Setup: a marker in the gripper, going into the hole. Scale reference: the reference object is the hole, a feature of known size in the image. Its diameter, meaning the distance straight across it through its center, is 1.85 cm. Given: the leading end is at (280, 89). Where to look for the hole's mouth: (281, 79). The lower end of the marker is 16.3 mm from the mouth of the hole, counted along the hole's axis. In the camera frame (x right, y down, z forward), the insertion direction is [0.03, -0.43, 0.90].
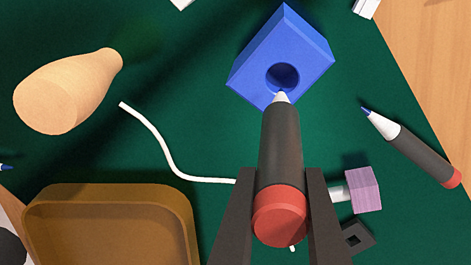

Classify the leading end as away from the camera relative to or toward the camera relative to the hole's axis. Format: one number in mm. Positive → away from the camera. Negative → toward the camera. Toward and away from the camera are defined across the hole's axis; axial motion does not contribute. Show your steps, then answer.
Leading end at (280, 89), hole at (281, 79)
Gap along the axis ≈ 16.3 mm
Pushed straight in, it lands at (281, 77)
Its miss has a component of 1.4 px toward the camera
Scale that way ≈ 1.7 px/mm
Offset = 1.4 / 1.7 = 0.8 mm
=> -0.8
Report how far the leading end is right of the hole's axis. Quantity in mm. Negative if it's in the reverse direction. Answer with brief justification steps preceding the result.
Leading end at (280, 89), hole at (281, 79)
Gap along the axis ≈ 16.3 mm
Pushed straight in, it lands at (281, 77)
Its miss has a component of 0.8 px left
Scale that way ≈ 1.82 px/mm
Offset = 0.8 / 1.82 = 0.4 mm
=> -0.4
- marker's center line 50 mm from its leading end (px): (280, 140)
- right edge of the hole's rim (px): (298, 79)
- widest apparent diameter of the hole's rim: 34 px
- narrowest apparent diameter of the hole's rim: 31 px
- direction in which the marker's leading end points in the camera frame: [0.03, -0.43, 0.90]
